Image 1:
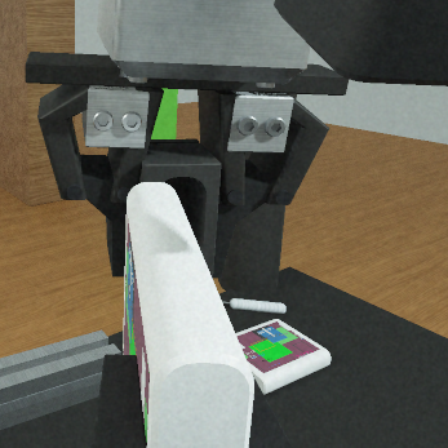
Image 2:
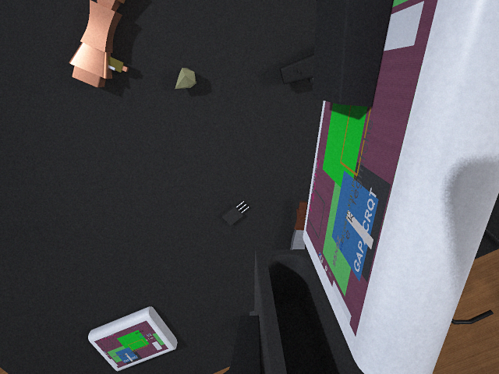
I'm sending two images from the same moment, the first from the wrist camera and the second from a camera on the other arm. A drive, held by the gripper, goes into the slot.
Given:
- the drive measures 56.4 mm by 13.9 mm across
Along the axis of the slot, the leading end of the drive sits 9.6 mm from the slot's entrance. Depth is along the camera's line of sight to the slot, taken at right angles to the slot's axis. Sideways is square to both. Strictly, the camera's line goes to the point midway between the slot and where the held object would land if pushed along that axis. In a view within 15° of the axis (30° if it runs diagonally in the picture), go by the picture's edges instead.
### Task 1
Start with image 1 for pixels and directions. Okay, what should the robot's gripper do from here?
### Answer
Swing the drive's rear end 4 degrees to the right, pivoting on its leading end. Move the drive 8.7 mm to the right and 6.5 mm further from the camera. Then push it straight in.
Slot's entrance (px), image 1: (177, 267)
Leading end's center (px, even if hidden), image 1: (149, 275)
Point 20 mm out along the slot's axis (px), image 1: (194, 304)
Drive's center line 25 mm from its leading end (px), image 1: (159, 330)
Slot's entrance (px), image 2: (302, 310)
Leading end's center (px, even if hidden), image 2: (347, 287)
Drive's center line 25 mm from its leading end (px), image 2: (367, 196)
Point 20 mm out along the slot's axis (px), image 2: (307, 246)
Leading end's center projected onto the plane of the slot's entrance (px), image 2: (343, 317)
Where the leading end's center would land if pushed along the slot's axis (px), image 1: (143, 259)
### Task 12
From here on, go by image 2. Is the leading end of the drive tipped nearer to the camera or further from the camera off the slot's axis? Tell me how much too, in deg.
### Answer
1 degree nearer
